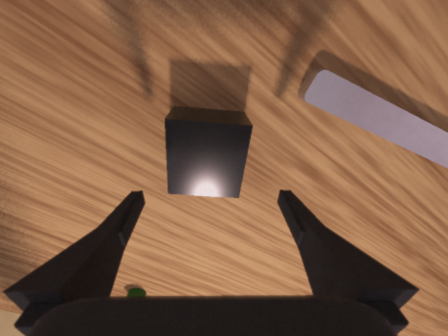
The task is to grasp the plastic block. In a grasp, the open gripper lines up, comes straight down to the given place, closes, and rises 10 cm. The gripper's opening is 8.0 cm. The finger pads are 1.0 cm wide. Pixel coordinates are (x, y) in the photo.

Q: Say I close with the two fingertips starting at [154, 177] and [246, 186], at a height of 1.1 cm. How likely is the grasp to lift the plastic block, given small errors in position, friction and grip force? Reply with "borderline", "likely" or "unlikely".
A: borderline
